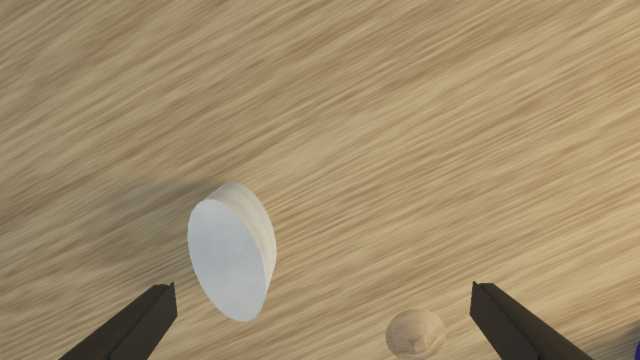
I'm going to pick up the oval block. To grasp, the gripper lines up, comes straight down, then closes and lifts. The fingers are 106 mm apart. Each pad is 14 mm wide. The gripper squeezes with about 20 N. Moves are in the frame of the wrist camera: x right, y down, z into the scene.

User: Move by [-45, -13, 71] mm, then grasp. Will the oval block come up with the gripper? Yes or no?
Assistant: Yes

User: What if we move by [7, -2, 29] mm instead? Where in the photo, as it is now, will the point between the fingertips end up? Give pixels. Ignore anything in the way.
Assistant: [337, 270]

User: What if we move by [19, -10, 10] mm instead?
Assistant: [372, 263]

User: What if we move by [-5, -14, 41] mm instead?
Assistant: [311, 238]

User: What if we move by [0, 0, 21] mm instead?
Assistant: [322, 280]
